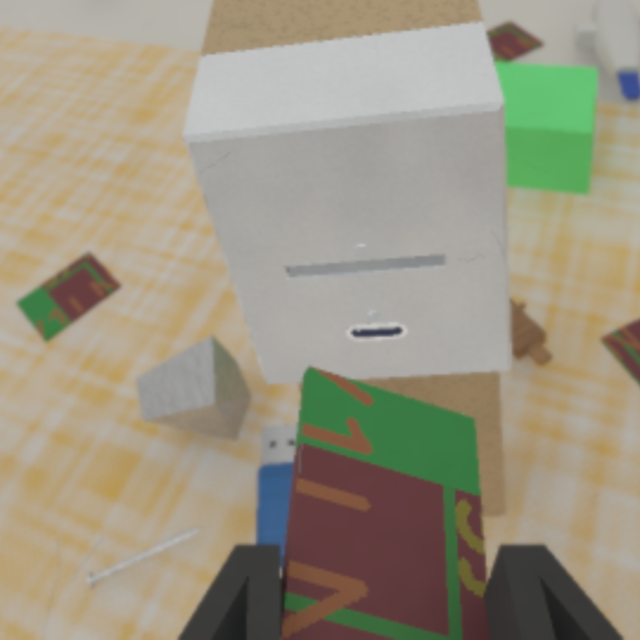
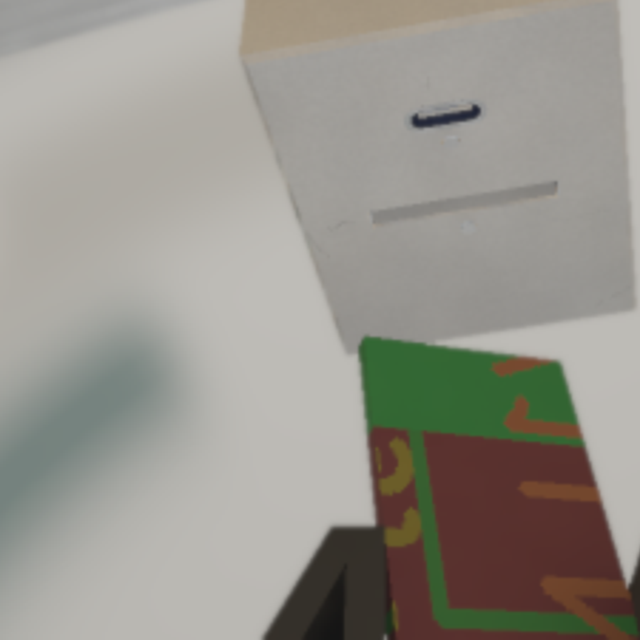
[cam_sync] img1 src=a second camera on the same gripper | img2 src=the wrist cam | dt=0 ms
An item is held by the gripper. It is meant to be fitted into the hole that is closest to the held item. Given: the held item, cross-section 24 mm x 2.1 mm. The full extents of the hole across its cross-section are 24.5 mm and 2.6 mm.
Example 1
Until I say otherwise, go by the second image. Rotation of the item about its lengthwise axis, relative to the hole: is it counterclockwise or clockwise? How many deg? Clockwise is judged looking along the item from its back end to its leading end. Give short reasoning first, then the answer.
Across its leading end, its midline runs from [360, 340] to [556, 364]
Matched to the hole, that would run from [356, 375] to [566, 330]
So it's rolled about 30° clockwise
Answer: Clockwise, 30°

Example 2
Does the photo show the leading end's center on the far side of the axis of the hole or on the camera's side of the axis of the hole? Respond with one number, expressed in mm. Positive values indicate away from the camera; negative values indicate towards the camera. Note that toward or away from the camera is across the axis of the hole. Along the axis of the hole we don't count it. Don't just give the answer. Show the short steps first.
The second image: leading end at [461, 352], hole at [463, 204]
The first image: leading end at [389, 395], hole at [364, 267]
Let g be the gap along the axis, d the offset away from the second image's camera, and s the offset to the right in the second image
s ≈ -2.7 mm
In the second image it looks 15.9 mm out along the axis: 0.76 g + 0.65 d + 0.01 s = 15.9
In the first image it looks 16.6 mm out along the axis: 0.76 g - 0.64 d + 0.03 s = 16.6
Solving: g = 21.5 mm, d = -0.6 mm
Answer: -0.6

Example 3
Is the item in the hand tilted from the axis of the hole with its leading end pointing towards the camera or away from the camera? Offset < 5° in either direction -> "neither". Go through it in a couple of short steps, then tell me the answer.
If it were straight, the item would be seen about 57° from end-on
It's seen about 56° from end-on
Its back end leans 57 - 56 = 1° towards the camera, so its leading end points away from the camera
Answer: neither

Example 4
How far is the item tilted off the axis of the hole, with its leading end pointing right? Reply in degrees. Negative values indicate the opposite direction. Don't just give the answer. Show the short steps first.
Leading end at [461, 352]
20 mm back along its center line: [499, 538]
If it were straight, that would be at [485, 542]
The difference has a component of 13.5 px right
At about 10.57 px/mm, that's 13.5 / 10.57 = 1.3 mm
Its back end leans asin(1.3 / 20) = 4° that way, so its leading end points left
Answer: -4
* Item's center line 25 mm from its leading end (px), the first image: [387, 606]
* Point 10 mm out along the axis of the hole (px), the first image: [366, 321]
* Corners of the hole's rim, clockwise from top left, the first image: [285, 268], [444, 255], [445, 266], [288, 278]
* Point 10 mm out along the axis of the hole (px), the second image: [473, 267]
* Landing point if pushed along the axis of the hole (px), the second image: [443, 205]
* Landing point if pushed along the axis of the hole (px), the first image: [382, 268]
